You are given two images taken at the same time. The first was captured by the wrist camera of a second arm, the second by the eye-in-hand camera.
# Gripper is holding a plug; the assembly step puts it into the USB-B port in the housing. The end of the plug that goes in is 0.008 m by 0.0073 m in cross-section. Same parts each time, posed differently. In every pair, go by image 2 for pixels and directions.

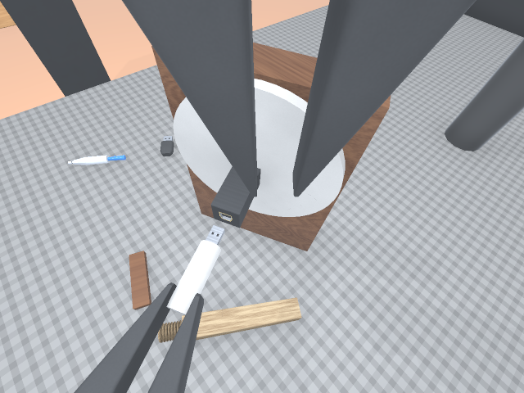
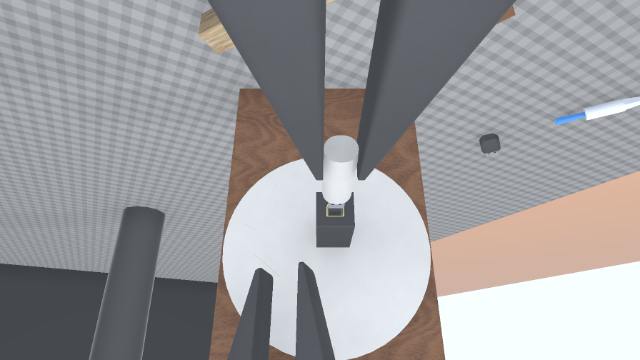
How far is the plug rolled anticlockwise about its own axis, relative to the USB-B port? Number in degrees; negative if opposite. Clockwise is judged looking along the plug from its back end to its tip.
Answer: 0
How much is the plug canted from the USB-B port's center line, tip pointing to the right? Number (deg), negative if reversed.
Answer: 0
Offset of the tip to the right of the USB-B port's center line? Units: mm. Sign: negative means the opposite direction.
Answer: 0.0
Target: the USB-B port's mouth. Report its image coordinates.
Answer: (335, 208)
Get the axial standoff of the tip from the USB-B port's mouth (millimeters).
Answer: 9.8 mm

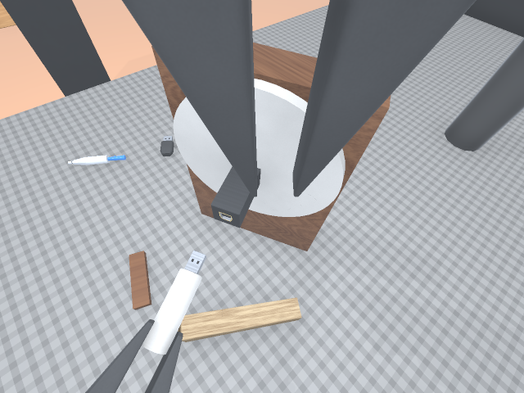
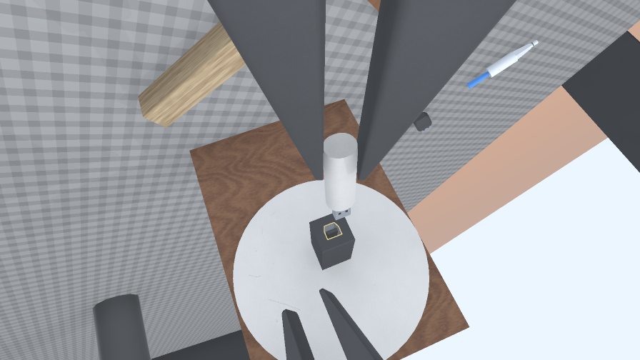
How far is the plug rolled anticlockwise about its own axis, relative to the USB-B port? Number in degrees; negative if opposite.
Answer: -1
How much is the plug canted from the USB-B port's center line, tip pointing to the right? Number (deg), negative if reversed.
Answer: 3
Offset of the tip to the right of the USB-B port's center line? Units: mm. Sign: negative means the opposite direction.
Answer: 3.5
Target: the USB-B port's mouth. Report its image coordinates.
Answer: (332, 230)
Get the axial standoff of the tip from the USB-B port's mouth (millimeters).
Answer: 30.1 mm

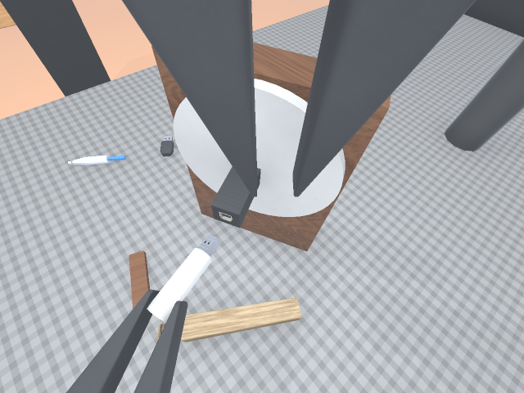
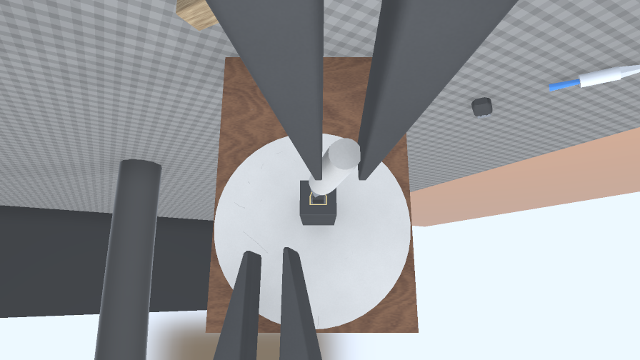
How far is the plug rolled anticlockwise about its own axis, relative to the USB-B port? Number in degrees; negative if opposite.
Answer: 31
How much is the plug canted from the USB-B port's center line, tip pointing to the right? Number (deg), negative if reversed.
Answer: -11
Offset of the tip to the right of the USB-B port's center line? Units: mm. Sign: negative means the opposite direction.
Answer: 0.0
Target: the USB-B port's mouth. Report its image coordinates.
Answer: (318, 197)
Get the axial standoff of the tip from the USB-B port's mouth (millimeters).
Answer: 16.6 mm

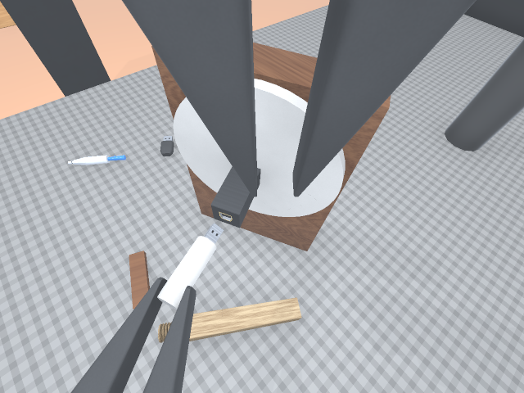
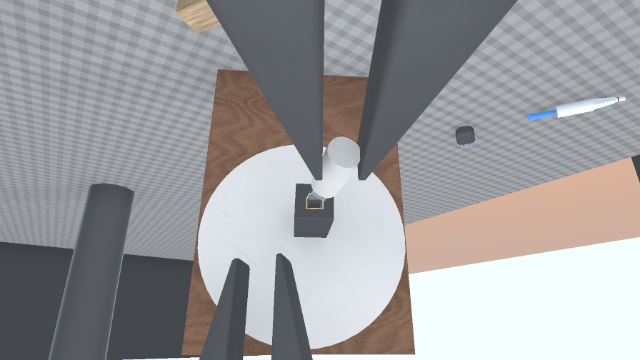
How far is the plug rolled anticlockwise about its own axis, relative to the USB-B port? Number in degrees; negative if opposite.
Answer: -31
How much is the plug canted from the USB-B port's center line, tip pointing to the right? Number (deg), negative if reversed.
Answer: -5
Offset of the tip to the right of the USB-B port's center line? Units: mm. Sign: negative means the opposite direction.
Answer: 2.2
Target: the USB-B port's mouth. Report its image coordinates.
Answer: (314, 201)
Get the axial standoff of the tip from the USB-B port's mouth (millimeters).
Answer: 8.5 mm

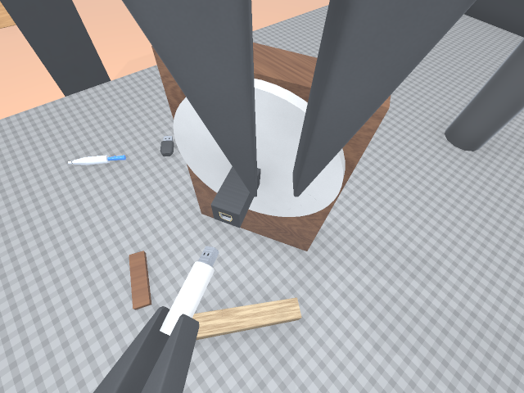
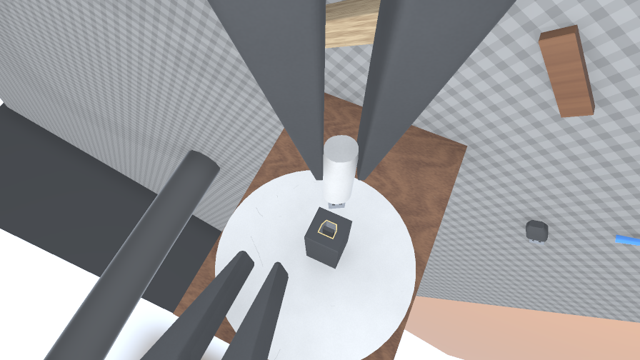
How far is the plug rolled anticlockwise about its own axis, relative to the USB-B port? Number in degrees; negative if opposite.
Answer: 30
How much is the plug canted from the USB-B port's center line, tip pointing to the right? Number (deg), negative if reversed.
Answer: 0
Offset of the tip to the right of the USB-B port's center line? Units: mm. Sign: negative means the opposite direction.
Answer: 2.7
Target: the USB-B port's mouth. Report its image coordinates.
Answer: (328, 228)
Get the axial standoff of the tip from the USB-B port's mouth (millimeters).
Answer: 21.4 mm

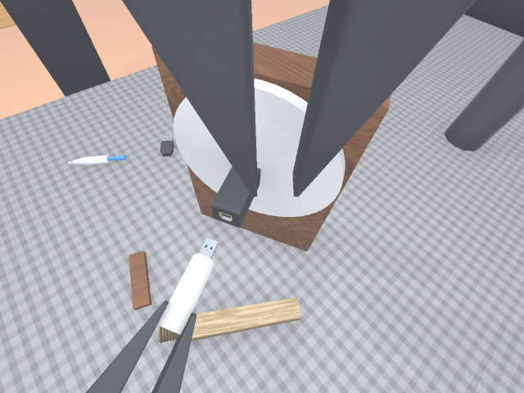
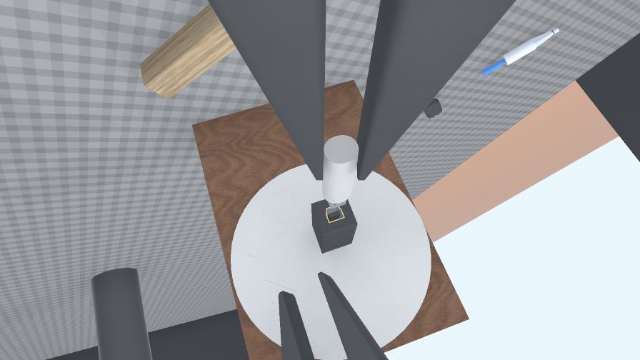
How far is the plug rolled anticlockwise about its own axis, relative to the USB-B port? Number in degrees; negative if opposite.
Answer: 0
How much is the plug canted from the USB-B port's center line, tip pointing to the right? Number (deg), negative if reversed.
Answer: 0
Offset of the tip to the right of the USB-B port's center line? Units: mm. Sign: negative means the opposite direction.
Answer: 0.0
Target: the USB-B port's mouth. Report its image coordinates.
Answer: (334, 213)
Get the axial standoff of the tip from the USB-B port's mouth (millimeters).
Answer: 19.2 mm
